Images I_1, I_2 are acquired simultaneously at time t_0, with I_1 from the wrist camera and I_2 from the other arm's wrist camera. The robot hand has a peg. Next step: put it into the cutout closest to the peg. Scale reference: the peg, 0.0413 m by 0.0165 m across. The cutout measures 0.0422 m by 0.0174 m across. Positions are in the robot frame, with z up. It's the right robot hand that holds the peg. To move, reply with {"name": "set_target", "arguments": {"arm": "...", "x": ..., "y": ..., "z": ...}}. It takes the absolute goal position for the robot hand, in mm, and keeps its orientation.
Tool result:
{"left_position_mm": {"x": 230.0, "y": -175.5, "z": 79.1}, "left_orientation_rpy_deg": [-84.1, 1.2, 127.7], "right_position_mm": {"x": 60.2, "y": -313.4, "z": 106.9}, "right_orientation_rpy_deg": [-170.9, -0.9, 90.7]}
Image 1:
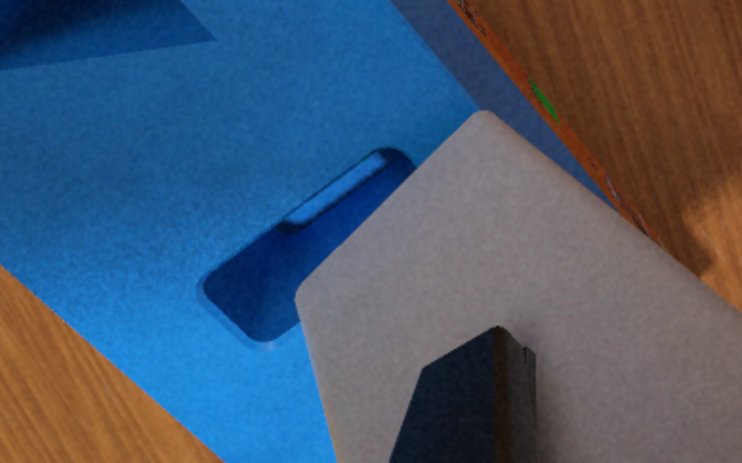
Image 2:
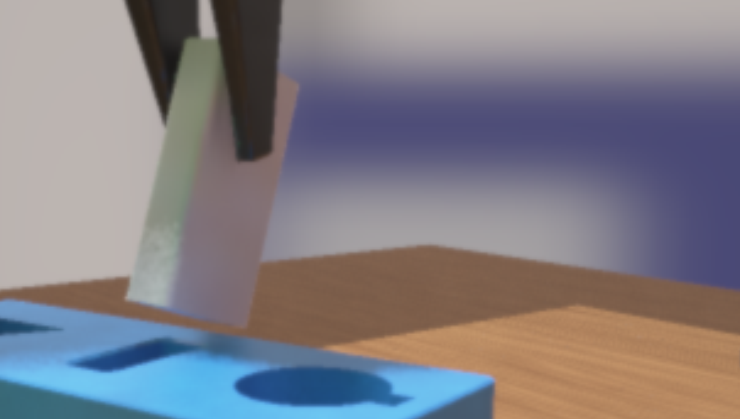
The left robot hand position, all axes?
{"x": 230.0, "y": -175.5, "z": 79.1}
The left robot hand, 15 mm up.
{"name": "set_target", "arguments": {"arm": "left", "x": 230.0, "y": -175.5, "z": 94.1}}
